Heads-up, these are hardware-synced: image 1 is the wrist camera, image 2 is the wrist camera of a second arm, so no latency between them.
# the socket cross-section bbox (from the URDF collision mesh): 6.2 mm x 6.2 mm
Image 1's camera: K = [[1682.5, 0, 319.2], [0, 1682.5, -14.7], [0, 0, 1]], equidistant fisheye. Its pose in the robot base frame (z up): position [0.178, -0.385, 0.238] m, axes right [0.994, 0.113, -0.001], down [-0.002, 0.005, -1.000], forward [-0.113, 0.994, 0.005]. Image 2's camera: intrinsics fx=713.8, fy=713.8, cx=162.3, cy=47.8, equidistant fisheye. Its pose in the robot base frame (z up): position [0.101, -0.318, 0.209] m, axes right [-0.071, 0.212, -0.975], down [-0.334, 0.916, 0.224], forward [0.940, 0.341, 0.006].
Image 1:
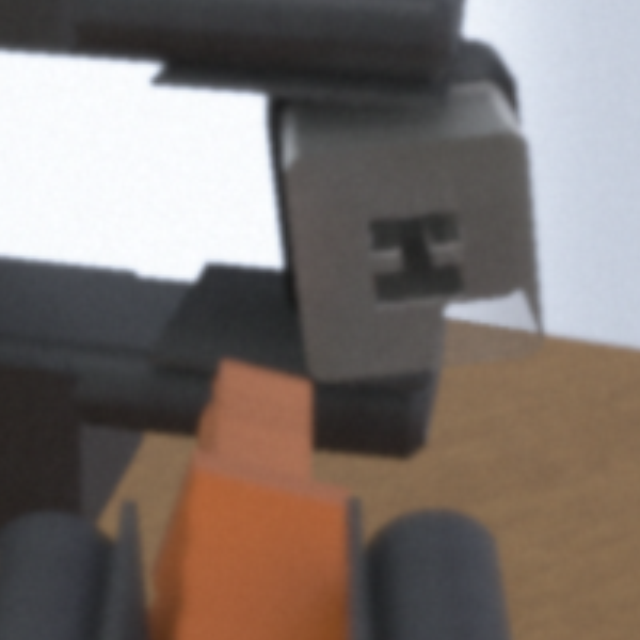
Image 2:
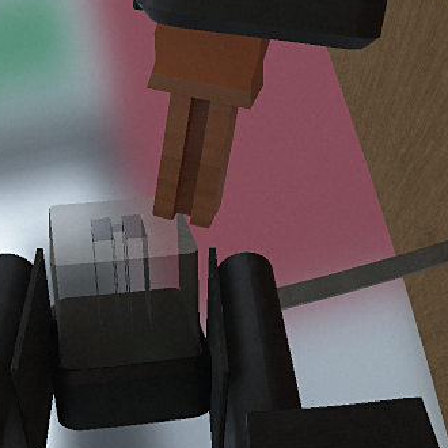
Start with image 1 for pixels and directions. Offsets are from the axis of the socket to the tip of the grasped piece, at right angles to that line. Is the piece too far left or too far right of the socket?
left
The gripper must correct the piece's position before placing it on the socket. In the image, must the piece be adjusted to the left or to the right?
To the right
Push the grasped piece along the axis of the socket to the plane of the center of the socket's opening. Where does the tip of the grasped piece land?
(254, 363)
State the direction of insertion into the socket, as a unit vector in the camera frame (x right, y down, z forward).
[-0.03, -0.18, 0.98]
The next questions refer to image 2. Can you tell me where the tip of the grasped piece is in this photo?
(187, 211)
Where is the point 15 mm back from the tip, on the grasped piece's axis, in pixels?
(210, 70)
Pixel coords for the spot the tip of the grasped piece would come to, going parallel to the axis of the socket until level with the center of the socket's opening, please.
(188, 269)
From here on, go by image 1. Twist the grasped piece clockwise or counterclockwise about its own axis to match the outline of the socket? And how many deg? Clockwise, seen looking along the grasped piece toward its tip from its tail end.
Counterclockwise, 23.7 deg
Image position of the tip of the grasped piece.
(254, 404)
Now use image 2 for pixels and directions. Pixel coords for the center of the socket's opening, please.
(118, 227)
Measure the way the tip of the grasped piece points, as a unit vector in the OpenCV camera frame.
[-0.14, 0.97, 0.21]
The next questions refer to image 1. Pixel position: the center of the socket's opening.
(417, 259)
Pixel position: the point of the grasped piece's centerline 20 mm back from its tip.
(245, 605)
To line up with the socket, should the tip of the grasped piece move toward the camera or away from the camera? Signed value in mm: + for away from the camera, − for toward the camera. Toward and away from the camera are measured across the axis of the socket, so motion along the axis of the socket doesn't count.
-6
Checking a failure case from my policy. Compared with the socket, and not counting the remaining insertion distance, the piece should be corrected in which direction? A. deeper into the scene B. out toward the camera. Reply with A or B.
B
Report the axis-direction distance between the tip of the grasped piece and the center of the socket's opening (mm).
7 mm
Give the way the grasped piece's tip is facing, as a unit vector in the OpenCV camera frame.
[-0.01, -0.35, 0.94]
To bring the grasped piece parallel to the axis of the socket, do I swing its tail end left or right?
Right
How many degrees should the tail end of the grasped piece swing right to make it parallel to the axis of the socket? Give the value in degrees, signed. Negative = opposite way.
+2.1
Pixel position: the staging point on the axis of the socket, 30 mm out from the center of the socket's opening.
(466, 453)
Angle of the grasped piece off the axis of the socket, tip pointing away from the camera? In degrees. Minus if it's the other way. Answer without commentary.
-10.1
